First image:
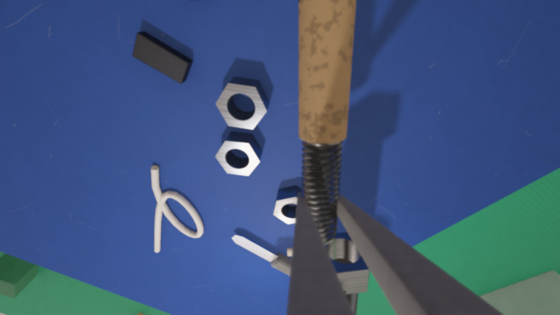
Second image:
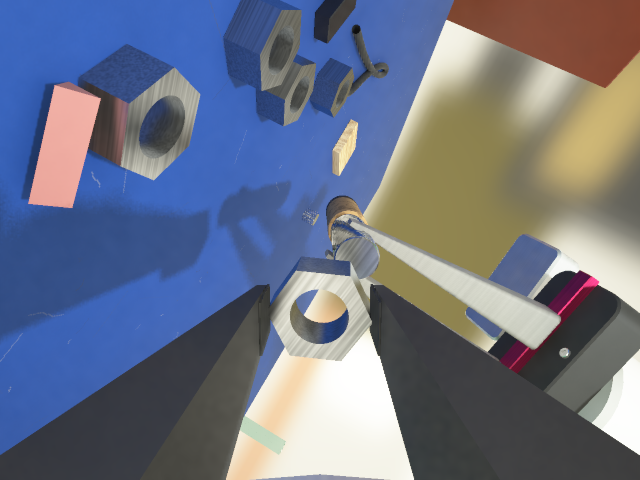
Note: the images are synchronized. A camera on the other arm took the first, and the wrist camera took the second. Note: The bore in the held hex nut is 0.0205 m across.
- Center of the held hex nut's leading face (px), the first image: [343, 250]
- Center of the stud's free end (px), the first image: [318, 234]
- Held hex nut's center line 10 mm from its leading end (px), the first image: [342, 262]
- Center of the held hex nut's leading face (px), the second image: [322, 298]
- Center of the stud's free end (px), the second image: [356, 259]
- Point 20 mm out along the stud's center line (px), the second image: [361, 273]
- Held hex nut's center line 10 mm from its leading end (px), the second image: [320, 308]
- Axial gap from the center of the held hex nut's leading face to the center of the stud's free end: 17.8 mm
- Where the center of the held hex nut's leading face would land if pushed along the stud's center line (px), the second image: [321, 282]
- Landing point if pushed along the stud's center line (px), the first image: [345, 225]

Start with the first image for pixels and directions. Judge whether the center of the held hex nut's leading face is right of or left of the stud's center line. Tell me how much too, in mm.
14.5 mm right

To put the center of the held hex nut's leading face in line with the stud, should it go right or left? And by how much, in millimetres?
14.5 mm left

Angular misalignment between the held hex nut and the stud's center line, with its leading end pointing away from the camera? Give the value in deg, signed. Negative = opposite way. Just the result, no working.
-3

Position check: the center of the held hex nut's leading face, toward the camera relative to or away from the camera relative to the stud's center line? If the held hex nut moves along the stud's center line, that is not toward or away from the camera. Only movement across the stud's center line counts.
Away

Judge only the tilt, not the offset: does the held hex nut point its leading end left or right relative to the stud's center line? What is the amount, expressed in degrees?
2 deg left

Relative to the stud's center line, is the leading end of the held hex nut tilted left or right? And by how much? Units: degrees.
2 deg left

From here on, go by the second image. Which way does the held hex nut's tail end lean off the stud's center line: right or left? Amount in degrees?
4 deg left

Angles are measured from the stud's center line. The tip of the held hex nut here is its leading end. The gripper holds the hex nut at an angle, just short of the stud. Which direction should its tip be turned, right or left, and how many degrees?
Left, 4 degrees
